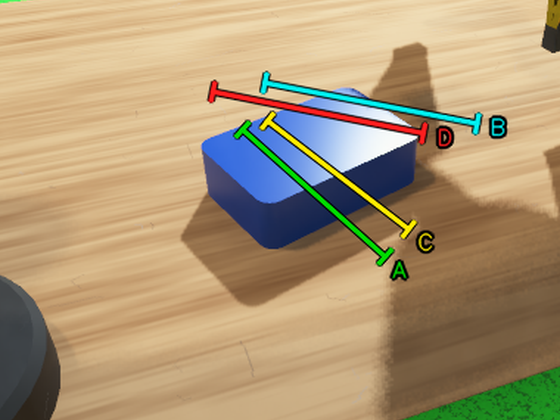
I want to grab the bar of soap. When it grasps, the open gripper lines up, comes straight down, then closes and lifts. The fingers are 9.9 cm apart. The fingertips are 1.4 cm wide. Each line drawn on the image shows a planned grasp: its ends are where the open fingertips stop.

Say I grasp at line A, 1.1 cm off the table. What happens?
It's held firmly, and lifts cleanly.
